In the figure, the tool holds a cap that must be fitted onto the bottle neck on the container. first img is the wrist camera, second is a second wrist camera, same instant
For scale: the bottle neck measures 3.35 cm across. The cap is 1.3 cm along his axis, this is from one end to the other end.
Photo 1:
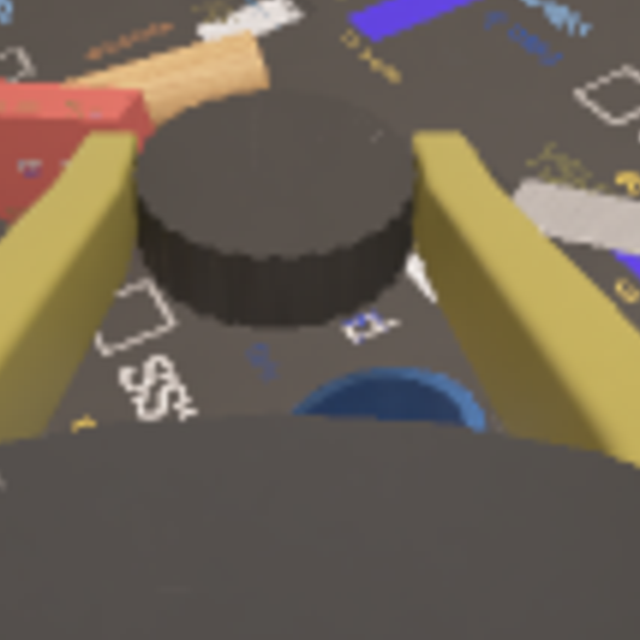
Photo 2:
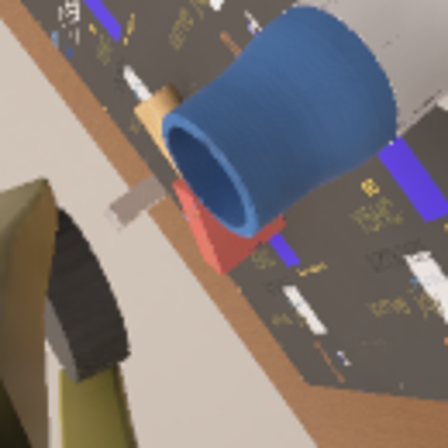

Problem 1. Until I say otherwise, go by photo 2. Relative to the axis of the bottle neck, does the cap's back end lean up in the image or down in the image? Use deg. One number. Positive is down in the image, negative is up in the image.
-10.6
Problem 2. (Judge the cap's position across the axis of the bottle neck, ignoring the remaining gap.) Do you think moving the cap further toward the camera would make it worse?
No
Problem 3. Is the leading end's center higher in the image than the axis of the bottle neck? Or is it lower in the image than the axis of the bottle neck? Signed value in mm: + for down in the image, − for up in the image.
4
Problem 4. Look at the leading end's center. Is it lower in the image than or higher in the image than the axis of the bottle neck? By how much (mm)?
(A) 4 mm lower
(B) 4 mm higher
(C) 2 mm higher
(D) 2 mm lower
A
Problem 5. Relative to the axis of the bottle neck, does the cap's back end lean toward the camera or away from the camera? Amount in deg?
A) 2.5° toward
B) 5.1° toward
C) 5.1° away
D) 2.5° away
B
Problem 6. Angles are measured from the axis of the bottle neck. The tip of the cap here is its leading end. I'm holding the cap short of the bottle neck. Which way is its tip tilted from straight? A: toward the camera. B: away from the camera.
B
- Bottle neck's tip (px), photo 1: x=378, y=440
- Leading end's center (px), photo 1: x=275, y=236
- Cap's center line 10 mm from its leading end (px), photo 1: x=275, y=183
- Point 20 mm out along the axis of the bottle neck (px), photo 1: x=356, y=351
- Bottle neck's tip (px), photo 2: x=206, y=177
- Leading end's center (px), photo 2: x=89, y=283
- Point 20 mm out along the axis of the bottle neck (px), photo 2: x=135, y=230
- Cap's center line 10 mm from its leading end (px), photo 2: x=51, y=300
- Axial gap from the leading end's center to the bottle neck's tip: 33 mm
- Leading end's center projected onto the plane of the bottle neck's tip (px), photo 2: x=199, y=202
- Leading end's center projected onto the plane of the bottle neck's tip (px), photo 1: x=317, y=389
